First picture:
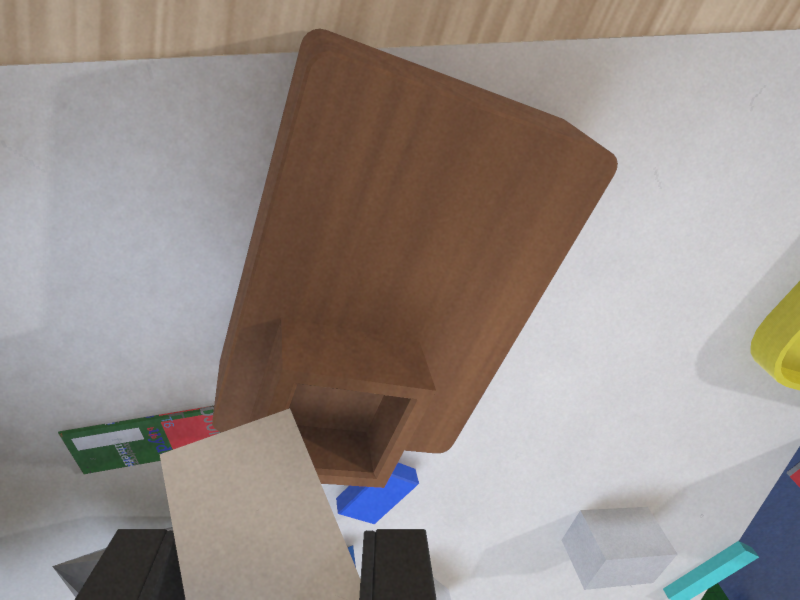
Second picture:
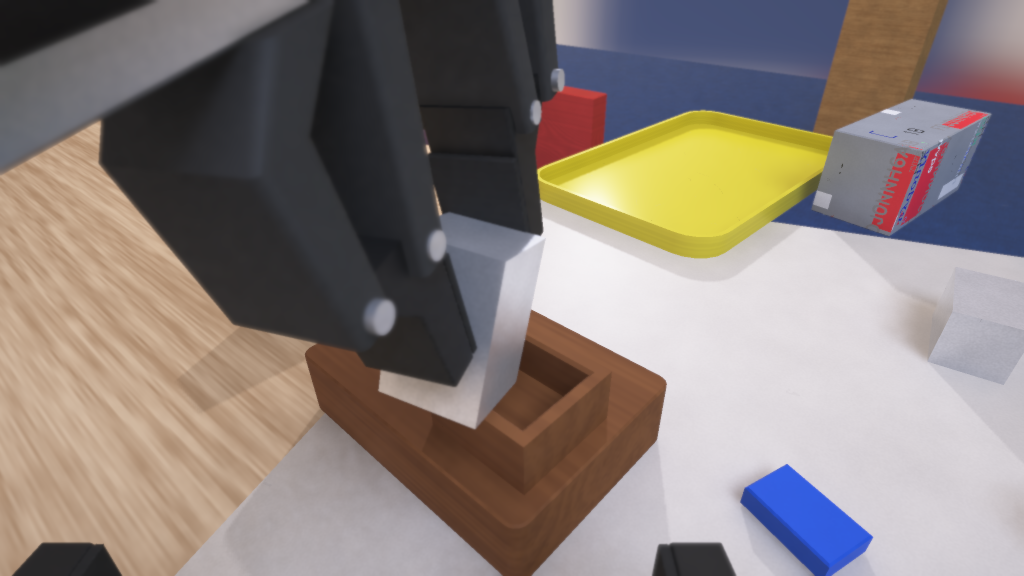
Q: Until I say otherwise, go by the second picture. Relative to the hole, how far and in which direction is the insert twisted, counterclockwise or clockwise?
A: It's twisted 21° counterclockwise.

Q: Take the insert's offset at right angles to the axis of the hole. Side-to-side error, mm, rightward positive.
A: -16.6 mm

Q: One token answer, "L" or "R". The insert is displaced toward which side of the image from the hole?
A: L

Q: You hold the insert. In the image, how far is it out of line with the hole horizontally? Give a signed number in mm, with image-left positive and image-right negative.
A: +16.6 mm

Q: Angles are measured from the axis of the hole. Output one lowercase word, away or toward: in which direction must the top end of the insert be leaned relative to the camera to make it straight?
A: toward

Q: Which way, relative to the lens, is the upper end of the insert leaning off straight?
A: Away from the lens

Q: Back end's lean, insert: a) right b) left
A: a

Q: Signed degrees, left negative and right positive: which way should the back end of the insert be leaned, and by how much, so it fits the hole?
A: -12°

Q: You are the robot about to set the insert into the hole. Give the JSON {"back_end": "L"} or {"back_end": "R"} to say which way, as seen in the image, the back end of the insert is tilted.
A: {"back_end": "R"}

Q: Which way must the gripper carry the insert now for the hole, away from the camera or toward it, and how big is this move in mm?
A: Away from the camera, 14.1 mm.

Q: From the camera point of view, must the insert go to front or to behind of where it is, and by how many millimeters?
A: To behind, 14.1 mm

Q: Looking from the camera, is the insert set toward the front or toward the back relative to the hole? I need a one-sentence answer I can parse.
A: It is set toward the front.
